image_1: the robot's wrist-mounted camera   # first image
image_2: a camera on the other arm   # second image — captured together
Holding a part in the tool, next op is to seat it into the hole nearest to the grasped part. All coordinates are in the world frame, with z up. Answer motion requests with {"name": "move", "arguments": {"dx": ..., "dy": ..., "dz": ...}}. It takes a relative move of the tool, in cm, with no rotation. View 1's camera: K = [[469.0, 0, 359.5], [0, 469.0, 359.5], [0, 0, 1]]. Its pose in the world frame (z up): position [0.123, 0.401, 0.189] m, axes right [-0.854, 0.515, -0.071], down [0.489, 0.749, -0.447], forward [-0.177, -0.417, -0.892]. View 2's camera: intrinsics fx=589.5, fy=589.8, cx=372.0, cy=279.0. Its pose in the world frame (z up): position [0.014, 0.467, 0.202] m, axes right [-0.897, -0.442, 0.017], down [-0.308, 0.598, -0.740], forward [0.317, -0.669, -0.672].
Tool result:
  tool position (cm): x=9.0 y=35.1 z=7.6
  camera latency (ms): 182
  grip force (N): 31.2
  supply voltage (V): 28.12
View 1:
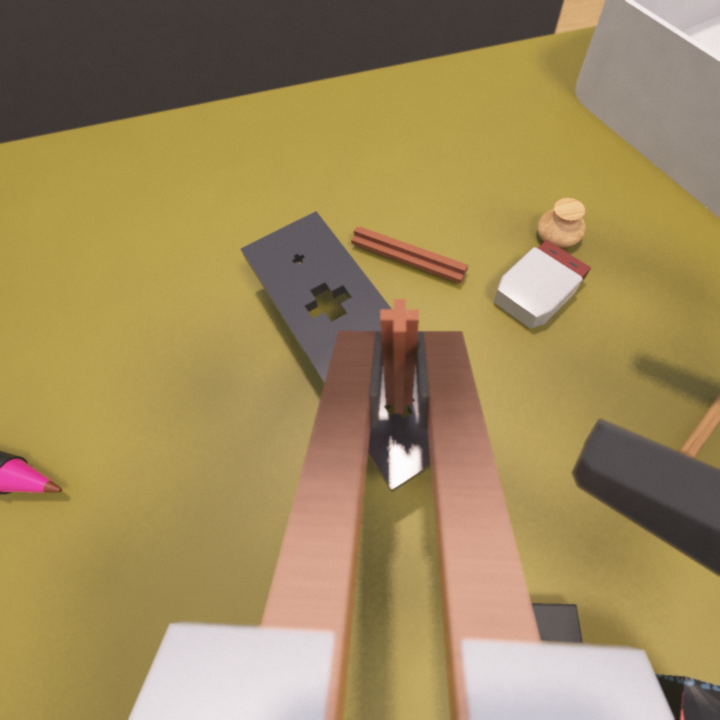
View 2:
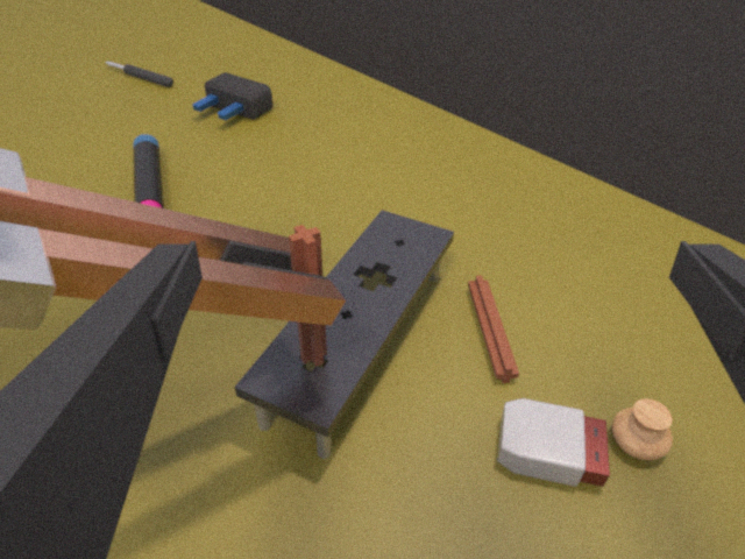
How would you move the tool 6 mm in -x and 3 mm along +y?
{"name": "move", "arguments": {"dx": -0.6, "dy": 0.3, "dz": 0.0}}
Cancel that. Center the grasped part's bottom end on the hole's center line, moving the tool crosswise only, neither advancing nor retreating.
{"name": "move", "arguments": {"dx": 0.0, "dy": 0.0, "dz": 0.0}}
